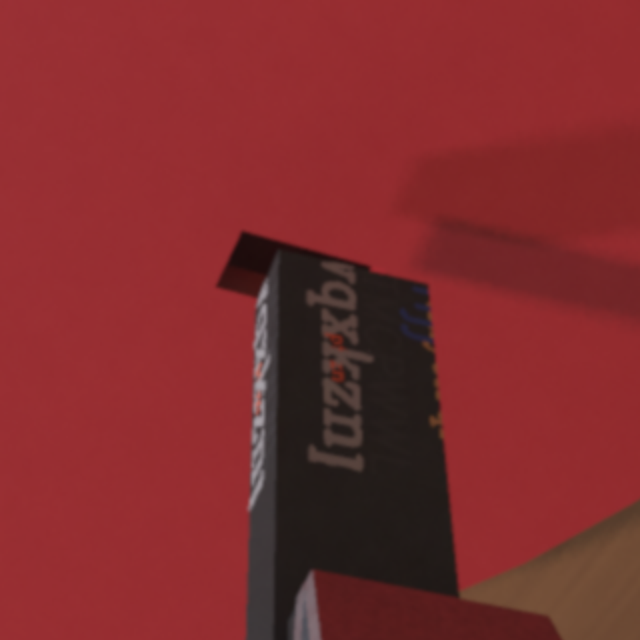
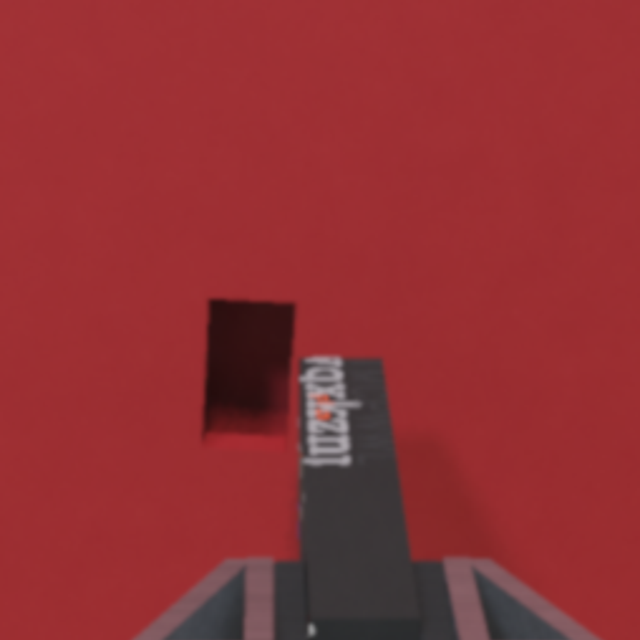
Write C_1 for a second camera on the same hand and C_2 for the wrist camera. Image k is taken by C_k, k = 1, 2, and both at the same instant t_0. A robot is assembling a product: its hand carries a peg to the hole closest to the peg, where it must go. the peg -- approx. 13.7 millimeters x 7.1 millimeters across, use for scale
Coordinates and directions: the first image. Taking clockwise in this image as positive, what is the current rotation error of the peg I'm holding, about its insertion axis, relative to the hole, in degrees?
-3°
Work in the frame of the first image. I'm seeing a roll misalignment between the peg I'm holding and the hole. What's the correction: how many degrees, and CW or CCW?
3° CW
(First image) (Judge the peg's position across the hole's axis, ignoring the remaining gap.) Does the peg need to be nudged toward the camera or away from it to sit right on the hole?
Away from it
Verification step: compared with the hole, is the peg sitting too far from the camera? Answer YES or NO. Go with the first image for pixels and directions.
NO
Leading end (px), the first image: x=341, y=294
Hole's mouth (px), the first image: x=299, y=278
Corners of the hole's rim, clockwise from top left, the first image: x=241, y=230, x=385, y=269, x=355, y=324, x=214, y=287
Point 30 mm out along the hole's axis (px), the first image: x=300, y=551
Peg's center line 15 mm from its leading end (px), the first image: x=346, y=431
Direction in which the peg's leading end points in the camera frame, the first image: [0.00, -0.53, 0.85]
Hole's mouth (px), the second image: x=248, y=376
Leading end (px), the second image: x=339, y=431
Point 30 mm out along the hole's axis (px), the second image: x=244, y=525
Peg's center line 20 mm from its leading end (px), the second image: x=348, y=537
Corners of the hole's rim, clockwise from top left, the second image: x=208, y=298, x=296, y=302, x=286, y=452, x=201, y=447
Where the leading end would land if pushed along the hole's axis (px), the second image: x=336, y=390
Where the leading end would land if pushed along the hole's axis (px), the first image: x=339, y=222
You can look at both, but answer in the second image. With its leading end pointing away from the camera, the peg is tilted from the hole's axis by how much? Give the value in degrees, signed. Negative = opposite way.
0
